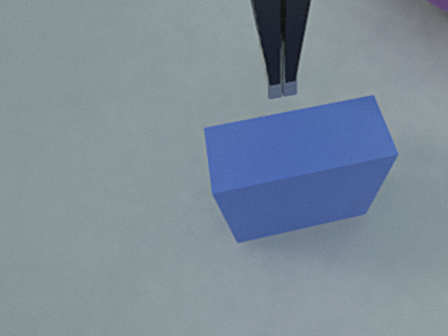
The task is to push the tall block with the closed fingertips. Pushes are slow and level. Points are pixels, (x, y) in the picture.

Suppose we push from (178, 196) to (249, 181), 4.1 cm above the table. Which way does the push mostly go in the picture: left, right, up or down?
right

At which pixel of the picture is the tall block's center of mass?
(297, 177)

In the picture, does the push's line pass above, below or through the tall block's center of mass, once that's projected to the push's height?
Through it

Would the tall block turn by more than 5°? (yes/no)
no
